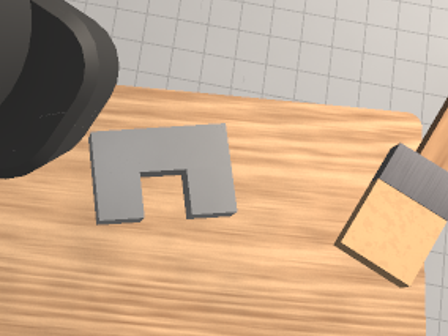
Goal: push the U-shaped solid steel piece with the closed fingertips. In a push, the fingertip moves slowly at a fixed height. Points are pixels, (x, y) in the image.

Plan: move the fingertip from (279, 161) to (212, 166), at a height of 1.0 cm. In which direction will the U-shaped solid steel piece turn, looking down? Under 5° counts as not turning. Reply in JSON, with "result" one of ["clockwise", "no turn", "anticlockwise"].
{"result": "no turn"}
